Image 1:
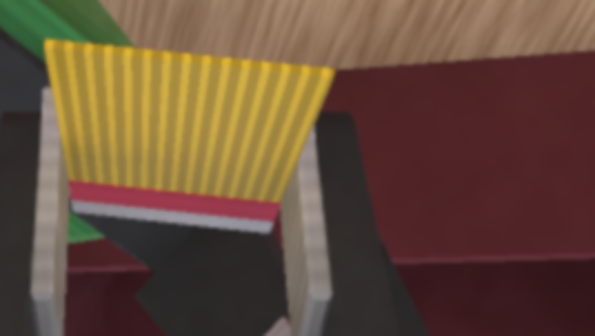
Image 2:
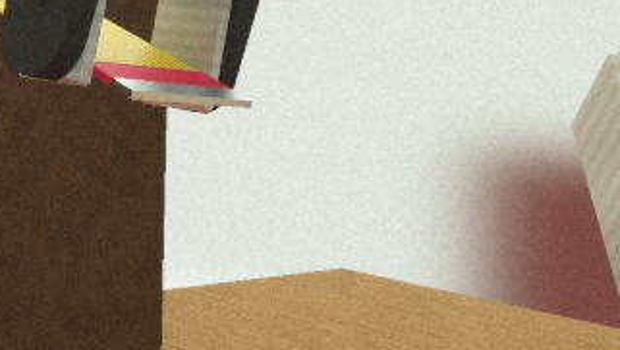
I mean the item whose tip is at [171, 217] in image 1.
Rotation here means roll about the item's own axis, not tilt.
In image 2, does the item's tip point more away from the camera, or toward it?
Toward

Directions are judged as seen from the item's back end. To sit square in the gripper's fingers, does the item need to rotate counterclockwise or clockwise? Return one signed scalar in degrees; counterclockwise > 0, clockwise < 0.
6.2
